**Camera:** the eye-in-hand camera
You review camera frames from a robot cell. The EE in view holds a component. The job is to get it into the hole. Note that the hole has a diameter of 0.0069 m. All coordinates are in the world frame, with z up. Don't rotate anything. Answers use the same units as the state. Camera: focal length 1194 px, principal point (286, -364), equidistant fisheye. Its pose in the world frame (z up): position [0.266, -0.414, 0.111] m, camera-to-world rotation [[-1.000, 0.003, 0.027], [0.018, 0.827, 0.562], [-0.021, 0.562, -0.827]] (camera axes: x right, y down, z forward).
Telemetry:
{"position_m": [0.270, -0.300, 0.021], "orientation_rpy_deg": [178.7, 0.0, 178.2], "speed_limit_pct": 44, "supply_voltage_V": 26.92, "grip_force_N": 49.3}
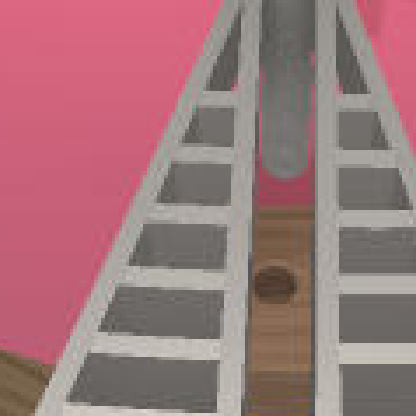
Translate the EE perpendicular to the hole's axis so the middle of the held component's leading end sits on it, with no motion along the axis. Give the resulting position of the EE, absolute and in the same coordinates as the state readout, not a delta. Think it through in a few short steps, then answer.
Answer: Now at [0.270, -0.300, 0.021]
Move by [0.002, 0.000, 0.002]
x: 0.270 + 0.002 = 0.272
y: -0.300 + 0.000 = -0.300
z: 0.021 + 0.002 = 0.023
Answer: [0.272, -0.300, 0.023]
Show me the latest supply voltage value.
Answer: 26.92 V
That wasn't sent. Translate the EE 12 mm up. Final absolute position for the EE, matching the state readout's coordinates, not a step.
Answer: [0.270, -0.300, 0.033]
